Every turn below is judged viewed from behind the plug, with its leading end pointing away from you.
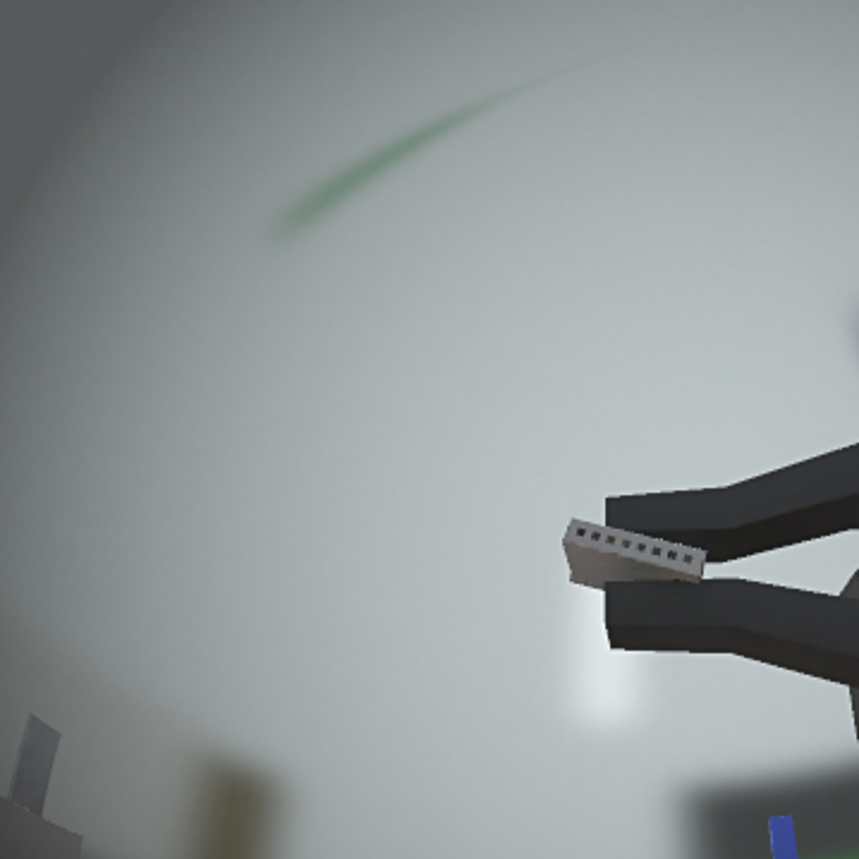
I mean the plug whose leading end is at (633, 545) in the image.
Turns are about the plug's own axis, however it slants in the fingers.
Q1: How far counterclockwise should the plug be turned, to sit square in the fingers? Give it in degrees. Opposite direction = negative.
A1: -18
